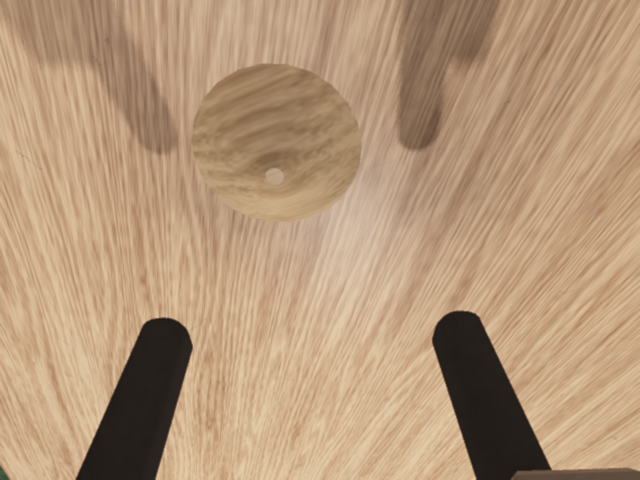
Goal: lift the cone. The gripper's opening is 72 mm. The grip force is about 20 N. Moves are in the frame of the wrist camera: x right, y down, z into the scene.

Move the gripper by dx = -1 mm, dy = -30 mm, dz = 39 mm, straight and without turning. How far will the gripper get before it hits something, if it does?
All the way

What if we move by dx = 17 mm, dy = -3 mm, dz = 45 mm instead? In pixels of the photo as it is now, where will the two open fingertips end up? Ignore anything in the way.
[269, 300] and [439, 296]

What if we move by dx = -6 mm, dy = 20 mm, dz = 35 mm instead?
[205, 363] and [389, 358]

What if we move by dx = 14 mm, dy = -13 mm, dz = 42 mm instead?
[261, 275] and [435, 272]

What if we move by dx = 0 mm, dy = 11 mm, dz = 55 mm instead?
[233, 326] and [395, 322]

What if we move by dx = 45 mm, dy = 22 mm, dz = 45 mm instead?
[336, 358] and [506, 354]

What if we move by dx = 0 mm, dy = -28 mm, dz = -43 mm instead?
[111, 239] and [501, 232]

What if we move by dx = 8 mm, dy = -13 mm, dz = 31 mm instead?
[241, 279] and [428, 275]

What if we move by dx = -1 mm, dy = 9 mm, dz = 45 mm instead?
[227, 327] and [398, 323]
